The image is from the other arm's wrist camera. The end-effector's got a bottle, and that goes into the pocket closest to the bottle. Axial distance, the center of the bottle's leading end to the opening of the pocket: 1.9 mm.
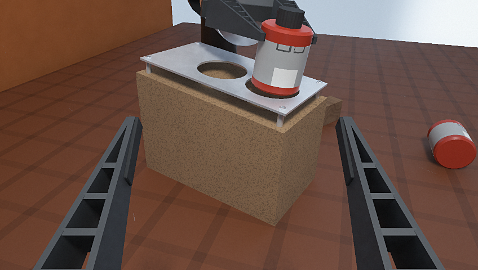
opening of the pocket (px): (272, 86)
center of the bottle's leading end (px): (274, 86)
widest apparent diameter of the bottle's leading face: 43 px
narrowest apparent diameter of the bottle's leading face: 16 px
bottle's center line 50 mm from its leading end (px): (288, 26)
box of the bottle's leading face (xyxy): [253, 77, 296, 95]
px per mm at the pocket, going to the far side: 0.5
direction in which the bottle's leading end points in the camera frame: [-0.15, 0.85, 0.50]
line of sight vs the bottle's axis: 69 degrees
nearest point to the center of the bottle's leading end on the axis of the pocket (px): (272, 84)
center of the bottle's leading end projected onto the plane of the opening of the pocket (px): (274, 88)
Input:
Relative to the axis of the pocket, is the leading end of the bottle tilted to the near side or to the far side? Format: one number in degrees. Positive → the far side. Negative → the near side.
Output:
-1
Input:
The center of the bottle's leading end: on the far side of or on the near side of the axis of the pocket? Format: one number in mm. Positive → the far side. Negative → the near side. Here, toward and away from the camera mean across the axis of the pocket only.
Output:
-3
